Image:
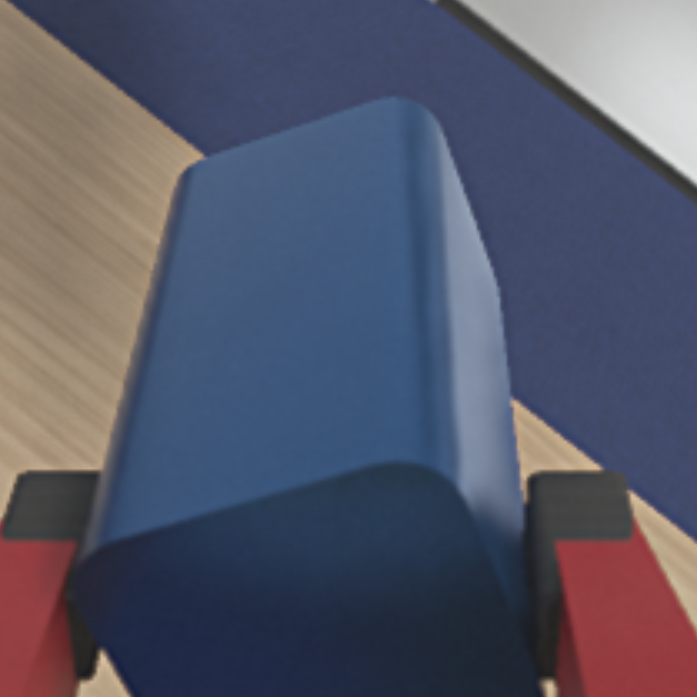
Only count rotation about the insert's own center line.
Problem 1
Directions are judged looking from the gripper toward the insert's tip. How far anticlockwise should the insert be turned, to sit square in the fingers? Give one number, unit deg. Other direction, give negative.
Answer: -20

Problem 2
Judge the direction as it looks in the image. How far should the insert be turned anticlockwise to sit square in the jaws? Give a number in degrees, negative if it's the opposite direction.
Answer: -20

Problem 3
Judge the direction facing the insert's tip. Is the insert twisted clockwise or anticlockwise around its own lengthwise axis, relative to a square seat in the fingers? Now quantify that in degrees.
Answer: 20° clockwise

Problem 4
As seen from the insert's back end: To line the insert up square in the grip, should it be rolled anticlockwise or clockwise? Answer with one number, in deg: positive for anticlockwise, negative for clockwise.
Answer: -20
